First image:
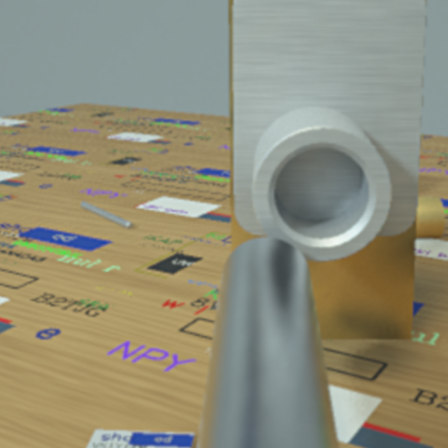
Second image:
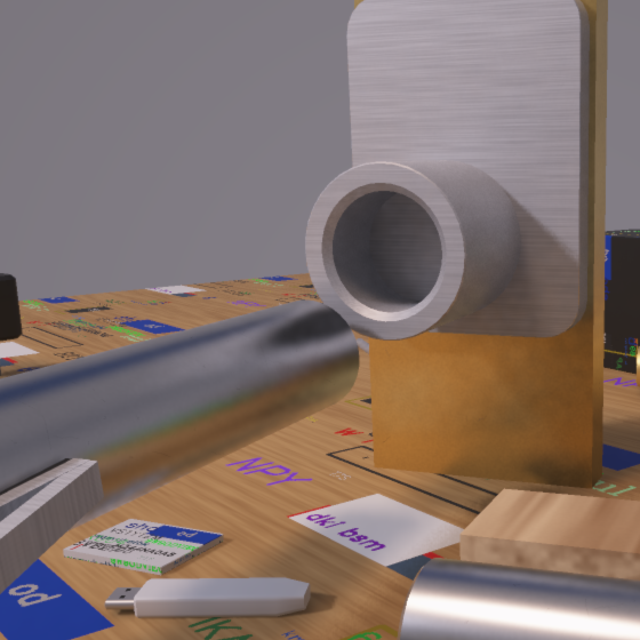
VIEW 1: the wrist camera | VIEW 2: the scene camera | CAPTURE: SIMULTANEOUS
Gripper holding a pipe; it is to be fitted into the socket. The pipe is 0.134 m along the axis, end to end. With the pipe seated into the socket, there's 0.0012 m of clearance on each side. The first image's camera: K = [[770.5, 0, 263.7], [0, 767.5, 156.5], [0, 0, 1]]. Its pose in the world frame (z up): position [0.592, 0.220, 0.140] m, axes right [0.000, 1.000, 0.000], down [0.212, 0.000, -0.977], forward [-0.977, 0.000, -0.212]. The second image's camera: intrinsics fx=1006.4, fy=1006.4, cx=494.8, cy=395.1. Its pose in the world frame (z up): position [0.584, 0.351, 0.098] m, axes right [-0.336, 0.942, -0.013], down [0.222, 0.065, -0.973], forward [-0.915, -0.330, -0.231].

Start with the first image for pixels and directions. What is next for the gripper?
Shift the pipe 21.0 mm to the right and 23.2 mm nearer to the camera. Then guide it straight in.
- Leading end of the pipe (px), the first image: [266, 279]
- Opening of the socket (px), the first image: [322, 195]
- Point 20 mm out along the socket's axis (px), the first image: [327, 213]
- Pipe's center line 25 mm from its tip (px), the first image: [266, 311]
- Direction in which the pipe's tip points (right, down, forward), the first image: [0.00, -0.21, 0.98]
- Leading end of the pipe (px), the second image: [309, 354]
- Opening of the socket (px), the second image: [382, 253]
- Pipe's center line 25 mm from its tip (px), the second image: [256, 374]
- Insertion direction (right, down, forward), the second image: [0.34, -0.22, 0.92]
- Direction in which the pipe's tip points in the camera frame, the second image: [0.33, -0.22, 0.92]
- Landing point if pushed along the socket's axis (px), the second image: [324, 349]
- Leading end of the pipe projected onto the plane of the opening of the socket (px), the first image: [265, 270]
